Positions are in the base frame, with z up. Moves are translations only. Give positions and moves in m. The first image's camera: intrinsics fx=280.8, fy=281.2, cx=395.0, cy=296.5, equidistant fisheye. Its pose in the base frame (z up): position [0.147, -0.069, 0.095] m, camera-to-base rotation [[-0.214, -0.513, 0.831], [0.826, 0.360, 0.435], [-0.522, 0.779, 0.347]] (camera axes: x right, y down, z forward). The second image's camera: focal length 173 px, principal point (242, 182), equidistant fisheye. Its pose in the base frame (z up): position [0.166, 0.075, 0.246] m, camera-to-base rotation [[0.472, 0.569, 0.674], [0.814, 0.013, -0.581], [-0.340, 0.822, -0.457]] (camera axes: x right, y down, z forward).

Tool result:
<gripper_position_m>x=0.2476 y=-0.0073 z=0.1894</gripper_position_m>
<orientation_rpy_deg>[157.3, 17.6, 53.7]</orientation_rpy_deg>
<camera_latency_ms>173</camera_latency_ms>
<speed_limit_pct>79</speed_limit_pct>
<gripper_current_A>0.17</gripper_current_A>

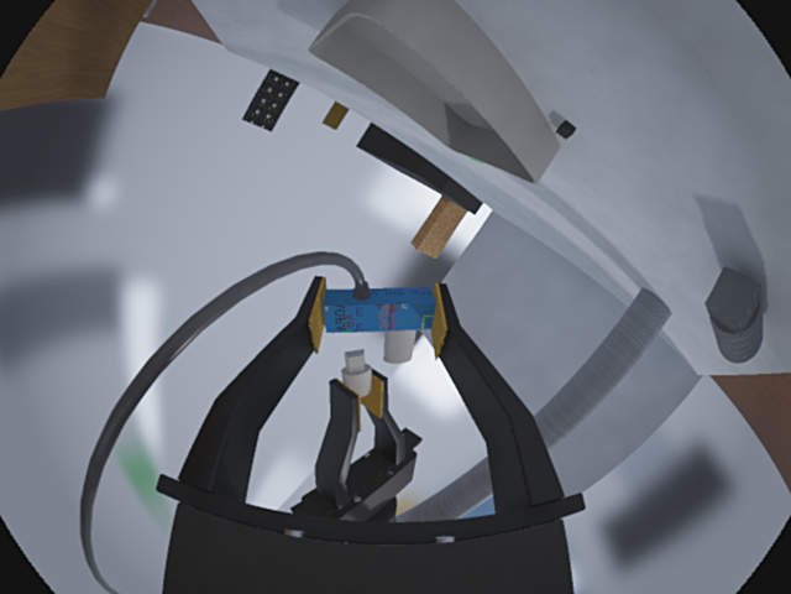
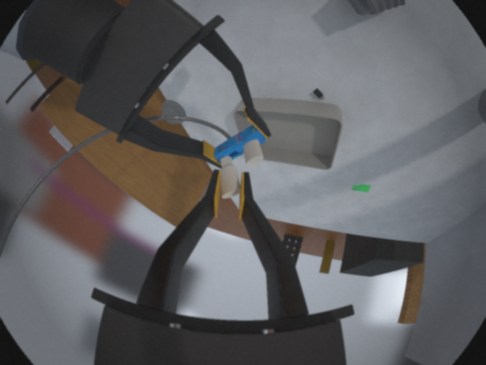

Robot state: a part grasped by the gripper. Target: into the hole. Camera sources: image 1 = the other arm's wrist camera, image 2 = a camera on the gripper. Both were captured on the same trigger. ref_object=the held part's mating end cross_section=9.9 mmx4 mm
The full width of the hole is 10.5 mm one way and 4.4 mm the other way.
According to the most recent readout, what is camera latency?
173 ms
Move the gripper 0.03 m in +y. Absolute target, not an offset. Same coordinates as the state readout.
x=0.2476 y=0.0227 z=0.1894
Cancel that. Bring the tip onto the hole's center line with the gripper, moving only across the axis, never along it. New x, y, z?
x=0.2550 y=-0.0036 z=0.1873
